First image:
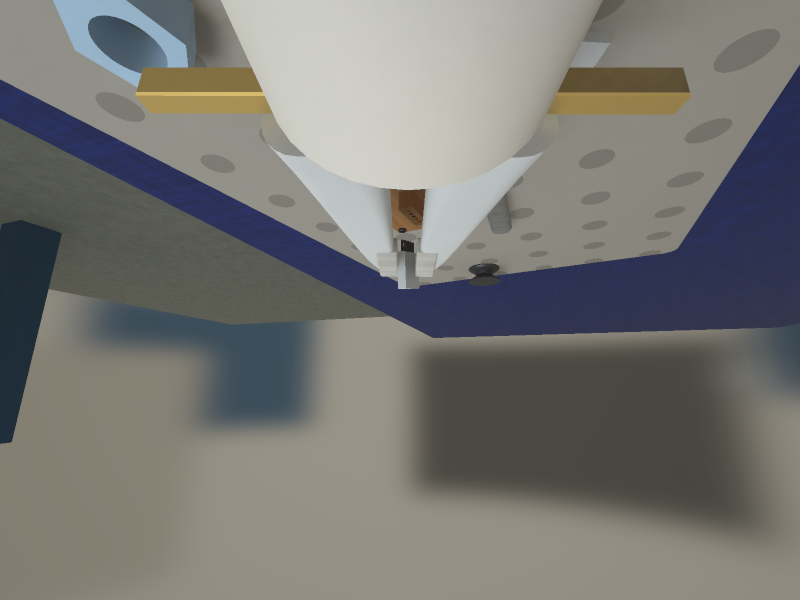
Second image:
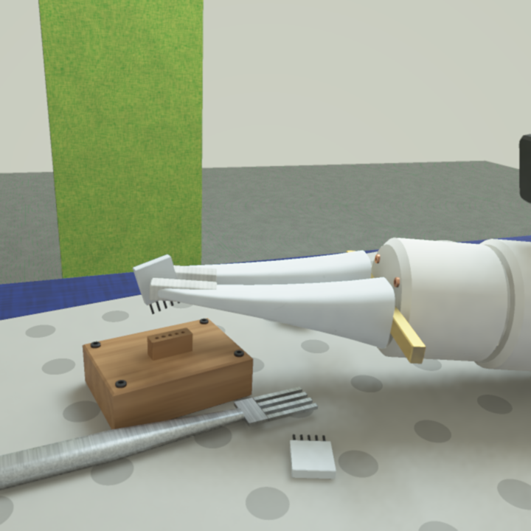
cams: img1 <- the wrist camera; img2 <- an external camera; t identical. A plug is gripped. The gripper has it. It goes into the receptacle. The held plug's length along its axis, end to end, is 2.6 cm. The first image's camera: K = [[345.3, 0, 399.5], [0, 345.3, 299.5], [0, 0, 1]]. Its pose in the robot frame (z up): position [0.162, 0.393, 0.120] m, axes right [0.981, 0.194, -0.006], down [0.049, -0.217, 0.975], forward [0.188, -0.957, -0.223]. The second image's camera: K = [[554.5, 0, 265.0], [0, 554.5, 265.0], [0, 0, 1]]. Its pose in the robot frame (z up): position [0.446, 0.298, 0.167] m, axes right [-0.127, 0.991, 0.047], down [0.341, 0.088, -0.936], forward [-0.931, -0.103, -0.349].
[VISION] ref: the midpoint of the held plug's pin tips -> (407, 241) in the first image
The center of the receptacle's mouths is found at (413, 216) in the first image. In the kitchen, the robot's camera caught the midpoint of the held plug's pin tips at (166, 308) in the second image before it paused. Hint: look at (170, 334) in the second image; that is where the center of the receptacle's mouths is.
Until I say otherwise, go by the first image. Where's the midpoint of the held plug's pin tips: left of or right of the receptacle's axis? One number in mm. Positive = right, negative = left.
-3.4

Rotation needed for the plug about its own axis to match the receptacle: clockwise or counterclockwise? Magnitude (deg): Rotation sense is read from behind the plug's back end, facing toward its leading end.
Counterclockwise, 2°

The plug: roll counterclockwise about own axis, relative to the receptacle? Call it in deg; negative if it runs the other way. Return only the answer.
-2

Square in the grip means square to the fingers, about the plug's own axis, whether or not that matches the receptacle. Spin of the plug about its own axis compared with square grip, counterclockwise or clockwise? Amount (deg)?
Counterclockwise, 24°

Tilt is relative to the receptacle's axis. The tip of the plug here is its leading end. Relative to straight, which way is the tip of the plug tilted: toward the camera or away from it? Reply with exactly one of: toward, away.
toward

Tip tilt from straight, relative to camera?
15° toward the camera.

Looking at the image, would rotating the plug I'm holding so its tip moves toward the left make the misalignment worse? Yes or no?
Yes

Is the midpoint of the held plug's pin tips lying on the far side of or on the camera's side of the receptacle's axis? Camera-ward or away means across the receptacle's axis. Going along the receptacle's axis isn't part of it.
Far side

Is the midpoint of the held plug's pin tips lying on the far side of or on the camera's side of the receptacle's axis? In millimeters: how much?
Far side, 2.0 mm
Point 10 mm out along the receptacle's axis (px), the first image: (413, 233)
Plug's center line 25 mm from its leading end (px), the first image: (409, 287)
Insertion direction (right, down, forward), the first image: [0.01, -0.97, 0.22]
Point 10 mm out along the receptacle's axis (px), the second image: (169, 317)
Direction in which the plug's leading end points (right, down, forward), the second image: [0.20, 0.90, 0.39]
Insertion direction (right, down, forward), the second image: [-0.05, 0.94, 0.35]
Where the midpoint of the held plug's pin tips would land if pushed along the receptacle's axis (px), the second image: (166, 331)
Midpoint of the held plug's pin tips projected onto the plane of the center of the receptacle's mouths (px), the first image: (407, 218)
